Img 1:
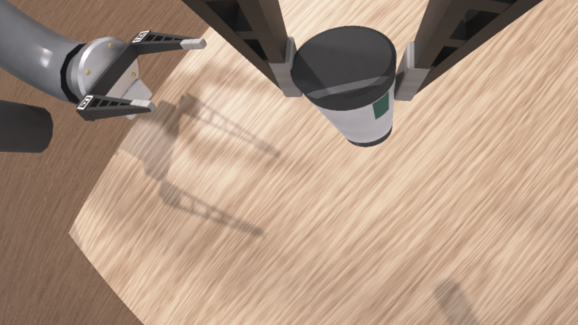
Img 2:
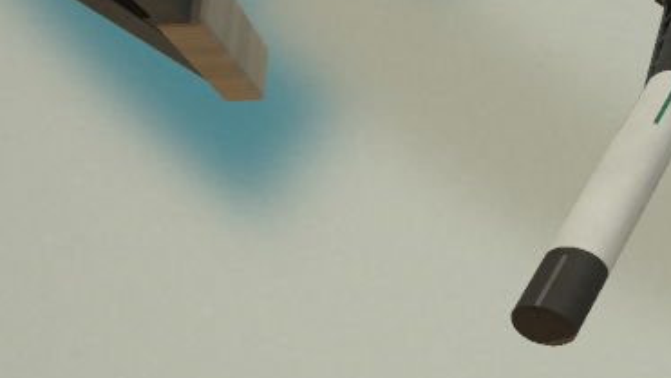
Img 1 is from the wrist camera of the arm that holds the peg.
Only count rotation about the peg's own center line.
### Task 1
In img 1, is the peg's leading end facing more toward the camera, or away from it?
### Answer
away
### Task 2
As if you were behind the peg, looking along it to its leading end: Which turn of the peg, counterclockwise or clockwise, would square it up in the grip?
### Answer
clockwise
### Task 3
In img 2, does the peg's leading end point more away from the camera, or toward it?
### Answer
toward
